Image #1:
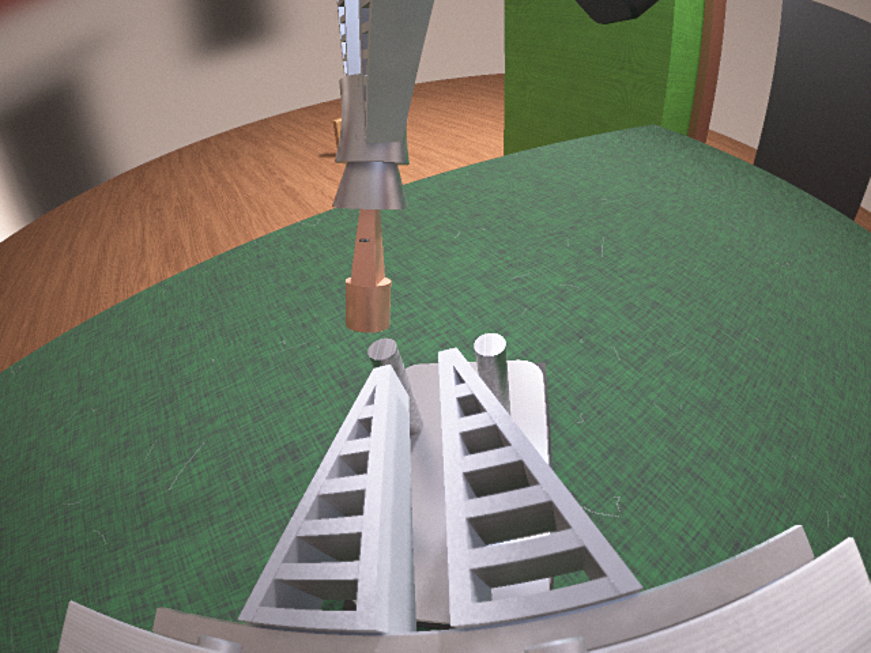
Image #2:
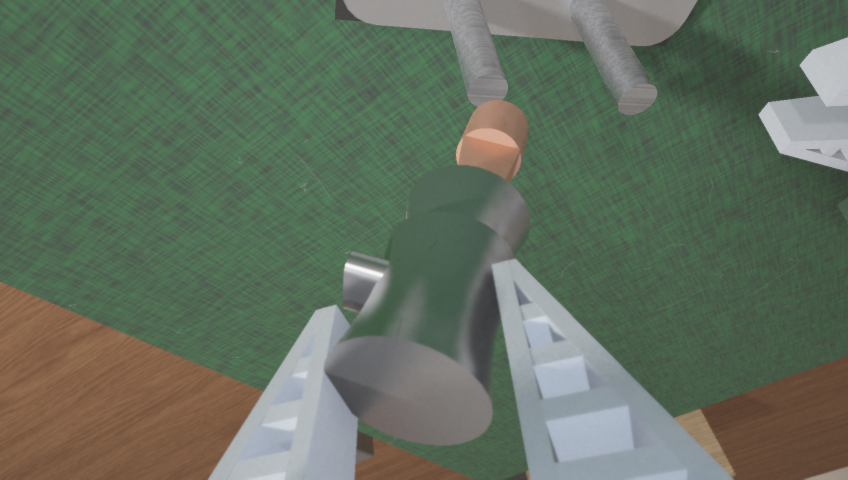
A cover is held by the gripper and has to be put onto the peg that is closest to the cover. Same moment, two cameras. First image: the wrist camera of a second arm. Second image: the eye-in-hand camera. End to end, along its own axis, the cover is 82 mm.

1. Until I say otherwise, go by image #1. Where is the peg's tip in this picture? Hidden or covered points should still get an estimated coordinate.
[382, 348]

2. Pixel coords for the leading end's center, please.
[367, 325]

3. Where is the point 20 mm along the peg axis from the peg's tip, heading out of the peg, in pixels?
[366, 307]

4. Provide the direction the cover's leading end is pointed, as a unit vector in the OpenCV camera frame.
[-0.06, 0.94, 0.33]

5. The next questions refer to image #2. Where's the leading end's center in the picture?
[498, 127]

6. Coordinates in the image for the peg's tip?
[487, 91]

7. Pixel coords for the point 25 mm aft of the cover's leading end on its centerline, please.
[480, 178]

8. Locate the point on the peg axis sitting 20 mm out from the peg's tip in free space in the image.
[503, 142]

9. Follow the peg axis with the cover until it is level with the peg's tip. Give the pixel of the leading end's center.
[489, 96]

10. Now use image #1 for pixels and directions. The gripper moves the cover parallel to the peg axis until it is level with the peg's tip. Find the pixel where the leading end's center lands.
[377, 350]

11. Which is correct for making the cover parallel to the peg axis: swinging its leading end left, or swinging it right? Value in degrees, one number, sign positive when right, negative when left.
20

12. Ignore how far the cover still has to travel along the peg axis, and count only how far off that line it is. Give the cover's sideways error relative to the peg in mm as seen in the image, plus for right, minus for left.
-2 mm

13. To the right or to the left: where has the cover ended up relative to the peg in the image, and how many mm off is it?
To the left, 2 mm

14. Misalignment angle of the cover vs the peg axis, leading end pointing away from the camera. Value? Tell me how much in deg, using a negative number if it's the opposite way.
-17

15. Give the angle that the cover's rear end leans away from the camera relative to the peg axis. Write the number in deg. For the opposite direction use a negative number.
17

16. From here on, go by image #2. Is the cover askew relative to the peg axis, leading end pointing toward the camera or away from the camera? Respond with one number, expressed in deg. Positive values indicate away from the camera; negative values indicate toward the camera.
21
